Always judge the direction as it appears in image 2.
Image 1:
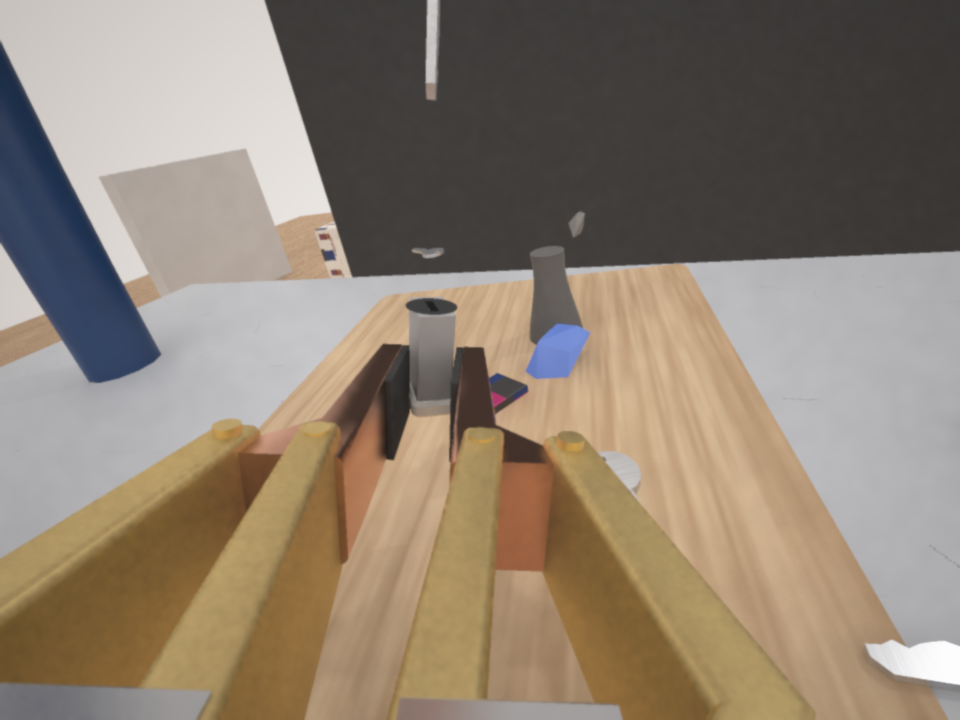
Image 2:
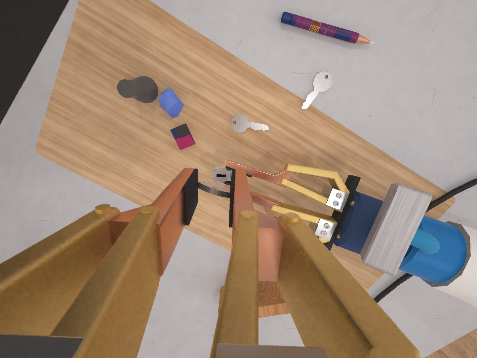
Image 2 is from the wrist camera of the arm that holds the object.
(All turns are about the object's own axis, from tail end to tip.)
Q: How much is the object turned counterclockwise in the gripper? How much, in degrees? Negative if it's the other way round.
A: -16
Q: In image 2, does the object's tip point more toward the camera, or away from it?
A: away
